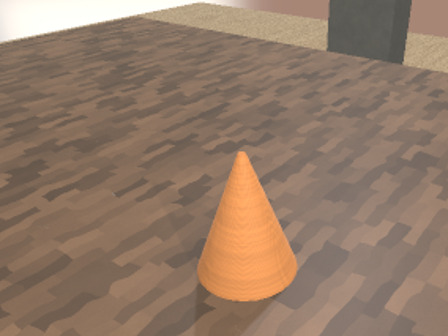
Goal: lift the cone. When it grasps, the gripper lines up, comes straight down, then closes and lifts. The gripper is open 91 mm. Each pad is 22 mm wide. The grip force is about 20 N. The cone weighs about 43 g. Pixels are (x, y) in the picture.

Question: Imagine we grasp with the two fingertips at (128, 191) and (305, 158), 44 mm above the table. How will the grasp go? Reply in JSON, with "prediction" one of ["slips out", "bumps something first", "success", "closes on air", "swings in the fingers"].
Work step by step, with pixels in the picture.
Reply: Way in: clear.
Between the pads: nothing. They close 2 mm to the side of it.
Answer: {"prediction": "closes on air"}
